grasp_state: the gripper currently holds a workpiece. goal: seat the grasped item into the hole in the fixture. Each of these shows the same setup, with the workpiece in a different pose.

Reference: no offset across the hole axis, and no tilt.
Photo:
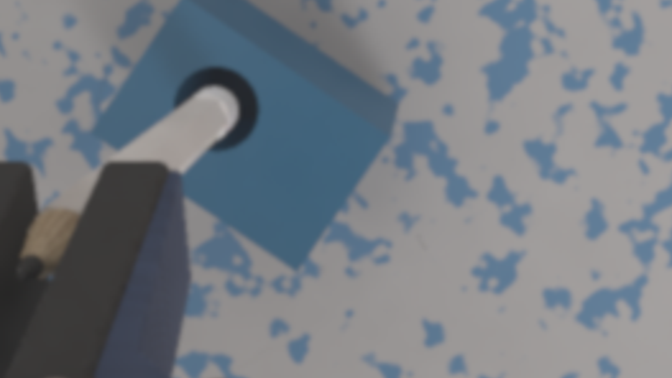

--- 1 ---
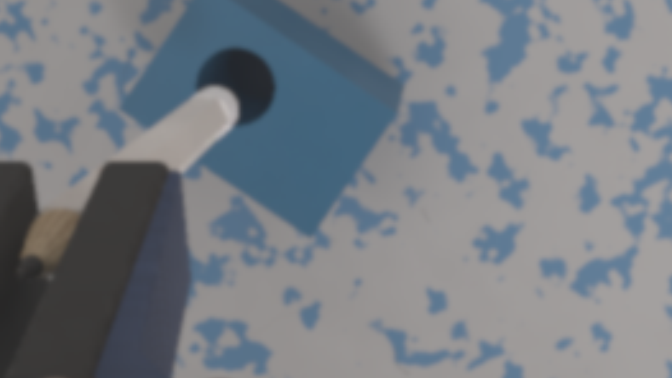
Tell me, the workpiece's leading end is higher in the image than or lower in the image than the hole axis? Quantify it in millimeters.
1.6 mm lower

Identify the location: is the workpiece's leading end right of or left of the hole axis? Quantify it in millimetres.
0.5 mm left

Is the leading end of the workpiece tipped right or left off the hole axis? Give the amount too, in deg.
0 degrees

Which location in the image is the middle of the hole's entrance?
(235, 86)

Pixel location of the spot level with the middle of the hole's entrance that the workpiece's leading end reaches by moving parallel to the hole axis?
(233, 94)

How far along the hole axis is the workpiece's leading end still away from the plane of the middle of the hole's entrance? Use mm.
Can't tell exactly from nearly end-on: probably 8 to 37 mm. A side view would help.
